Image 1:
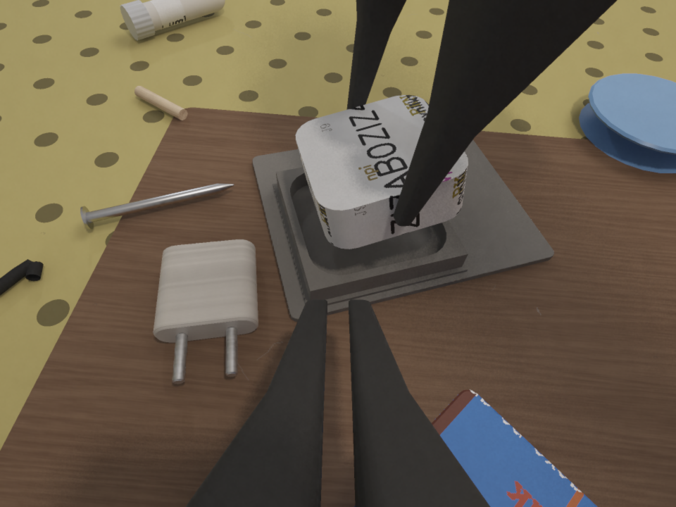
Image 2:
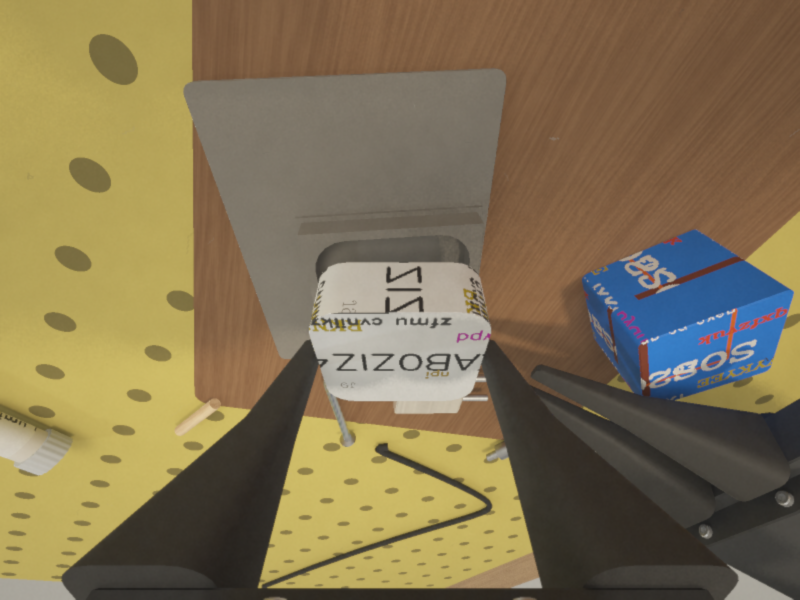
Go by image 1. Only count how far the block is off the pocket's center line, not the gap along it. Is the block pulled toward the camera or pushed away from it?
pushed
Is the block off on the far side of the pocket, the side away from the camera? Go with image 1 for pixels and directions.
Yes
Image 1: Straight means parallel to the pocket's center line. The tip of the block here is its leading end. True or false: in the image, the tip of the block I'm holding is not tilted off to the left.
True
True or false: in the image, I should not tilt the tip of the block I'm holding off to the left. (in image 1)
False
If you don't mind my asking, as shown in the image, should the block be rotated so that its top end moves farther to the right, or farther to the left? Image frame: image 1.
Its top end should move 10.1° farther to the right.
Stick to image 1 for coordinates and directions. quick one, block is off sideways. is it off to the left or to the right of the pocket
to the right
